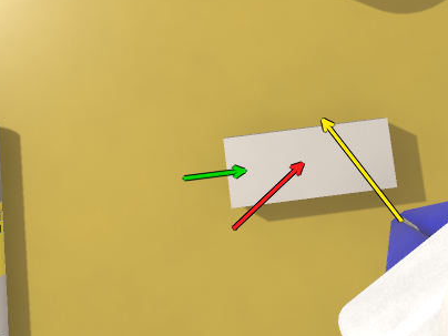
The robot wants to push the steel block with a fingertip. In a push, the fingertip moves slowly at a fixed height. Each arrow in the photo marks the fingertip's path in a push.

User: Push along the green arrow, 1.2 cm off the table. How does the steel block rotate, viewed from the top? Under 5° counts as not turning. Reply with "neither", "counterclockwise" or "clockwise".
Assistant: neither
